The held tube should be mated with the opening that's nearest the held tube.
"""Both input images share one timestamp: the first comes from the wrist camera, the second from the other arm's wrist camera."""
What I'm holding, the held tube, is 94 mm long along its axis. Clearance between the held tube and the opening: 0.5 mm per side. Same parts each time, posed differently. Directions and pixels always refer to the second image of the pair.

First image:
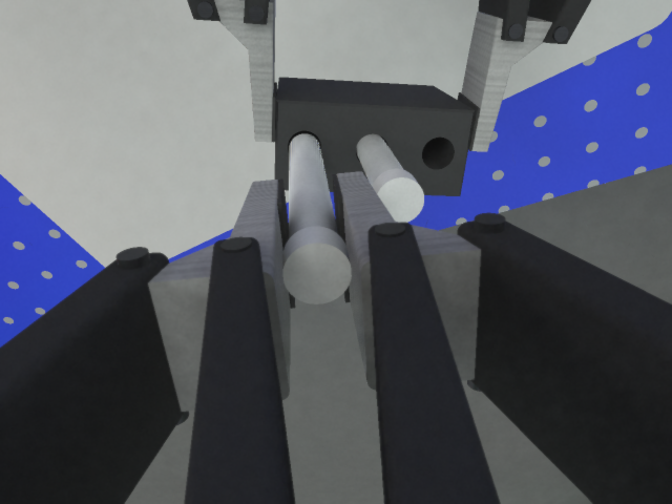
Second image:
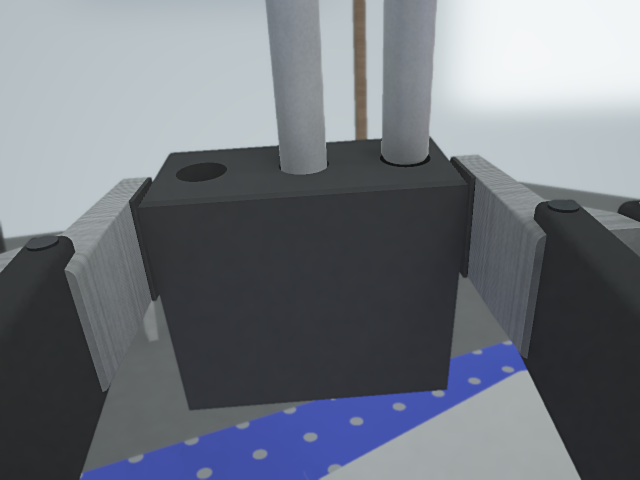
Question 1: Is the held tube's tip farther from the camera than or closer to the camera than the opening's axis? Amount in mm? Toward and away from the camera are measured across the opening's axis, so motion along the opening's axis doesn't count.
0.2 mm farther

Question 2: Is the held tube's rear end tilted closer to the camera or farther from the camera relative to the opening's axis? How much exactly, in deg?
0 deg

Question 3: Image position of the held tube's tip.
(404,156)

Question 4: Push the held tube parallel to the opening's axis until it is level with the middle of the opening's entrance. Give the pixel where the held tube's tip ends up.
(404,157)

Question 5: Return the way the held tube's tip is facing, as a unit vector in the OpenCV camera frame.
[0.05, 0.87, 0.50]

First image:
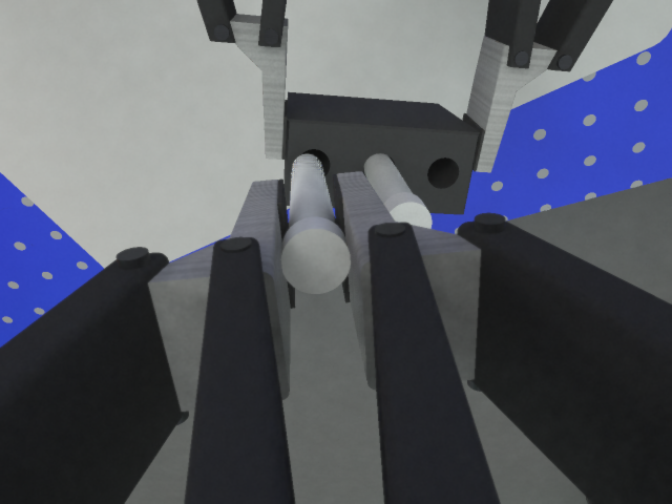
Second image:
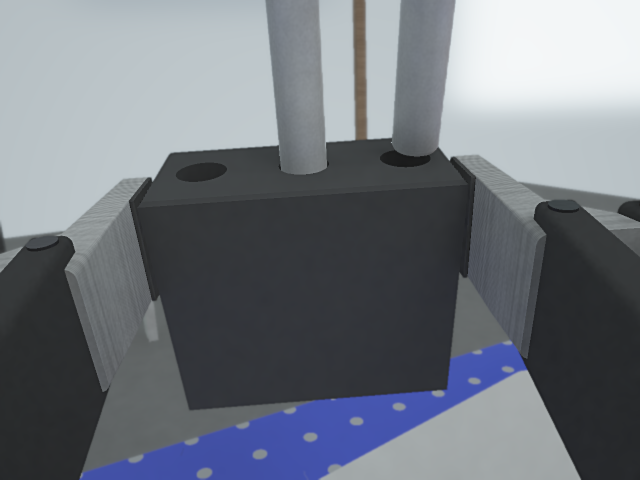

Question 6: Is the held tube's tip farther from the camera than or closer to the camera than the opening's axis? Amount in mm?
1.2 mm farther

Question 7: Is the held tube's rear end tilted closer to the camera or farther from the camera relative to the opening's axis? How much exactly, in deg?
5 deg closer

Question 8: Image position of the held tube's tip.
(414,147)

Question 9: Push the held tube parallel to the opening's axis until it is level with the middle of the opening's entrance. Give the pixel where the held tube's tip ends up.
(414,156)

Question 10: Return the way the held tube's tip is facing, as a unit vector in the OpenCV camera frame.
[0.03, 0.81, 0.58]

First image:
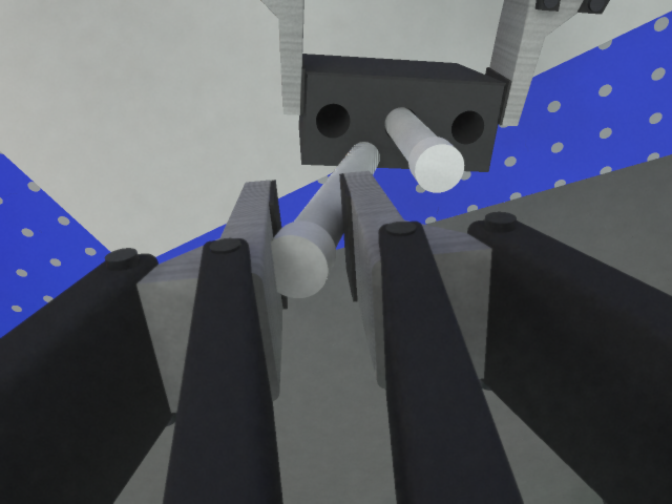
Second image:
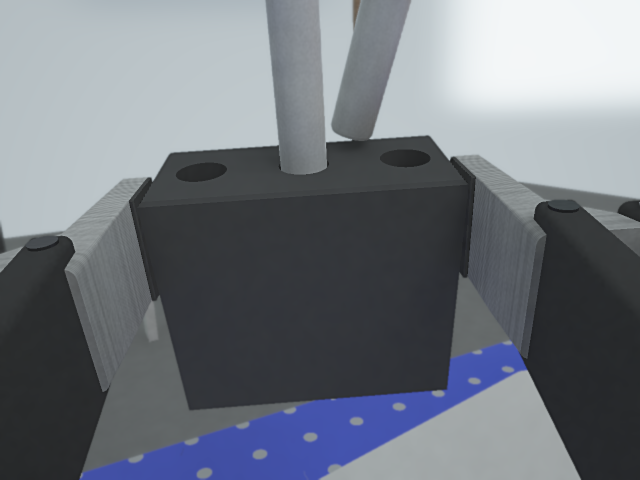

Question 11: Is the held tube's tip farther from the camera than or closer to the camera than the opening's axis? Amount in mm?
9.1 mm farther

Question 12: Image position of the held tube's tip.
(350,133)

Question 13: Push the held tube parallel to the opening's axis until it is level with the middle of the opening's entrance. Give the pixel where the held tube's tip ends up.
(350,145)

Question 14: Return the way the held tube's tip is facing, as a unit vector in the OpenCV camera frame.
[-0.22, 0.84, 0.50]
